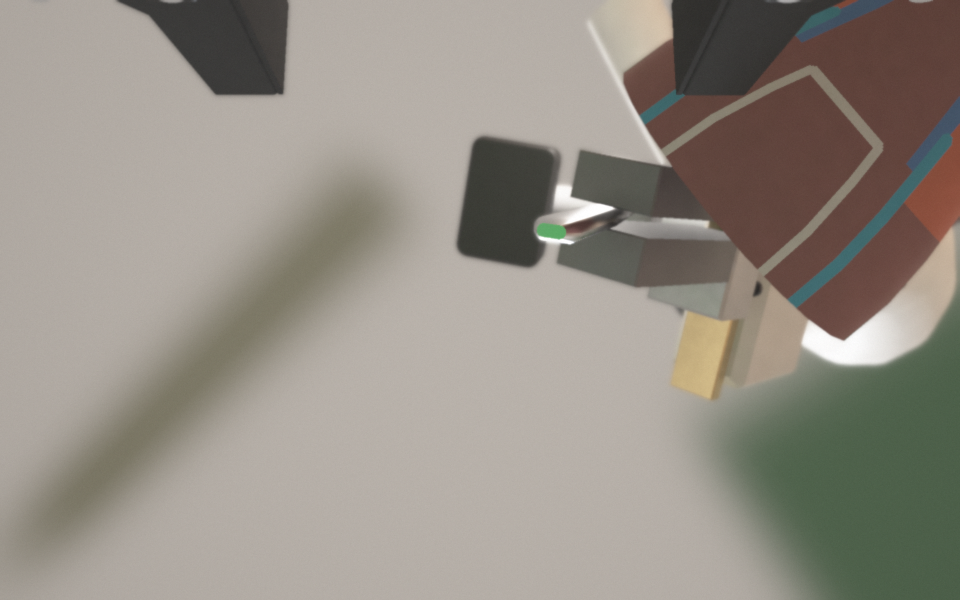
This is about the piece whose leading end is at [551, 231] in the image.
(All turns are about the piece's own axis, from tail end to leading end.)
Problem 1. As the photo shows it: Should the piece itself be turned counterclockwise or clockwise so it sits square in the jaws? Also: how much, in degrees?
5° clockwise
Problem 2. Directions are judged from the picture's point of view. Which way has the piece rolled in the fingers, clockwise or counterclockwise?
counterclockwise
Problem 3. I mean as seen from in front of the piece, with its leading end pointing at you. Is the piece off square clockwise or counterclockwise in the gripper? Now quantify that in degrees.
5° counterclockwise
